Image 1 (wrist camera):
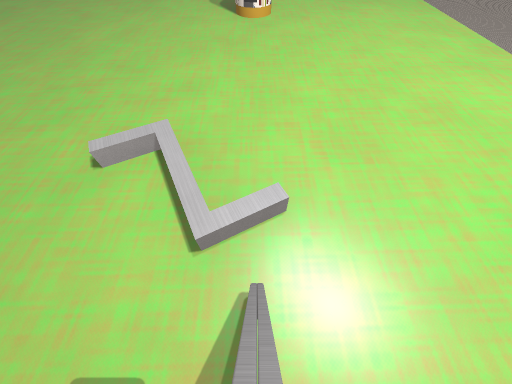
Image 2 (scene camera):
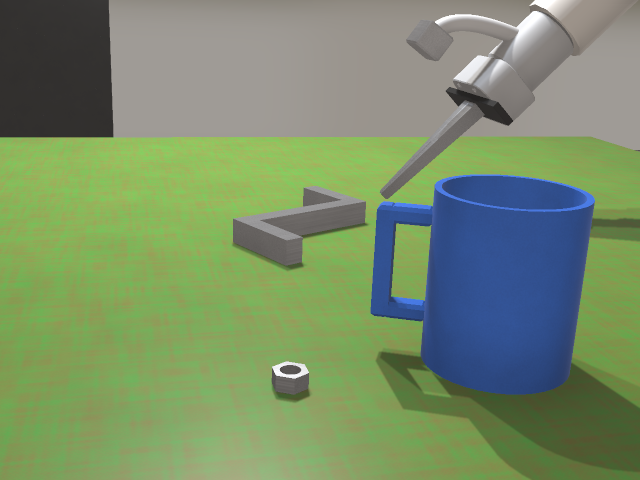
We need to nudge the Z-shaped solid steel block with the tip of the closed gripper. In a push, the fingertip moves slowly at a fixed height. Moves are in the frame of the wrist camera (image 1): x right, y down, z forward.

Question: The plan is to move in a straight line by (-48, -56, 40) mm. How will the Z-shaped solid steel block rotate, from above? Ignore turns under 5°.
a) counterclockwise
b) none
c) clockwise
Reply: b
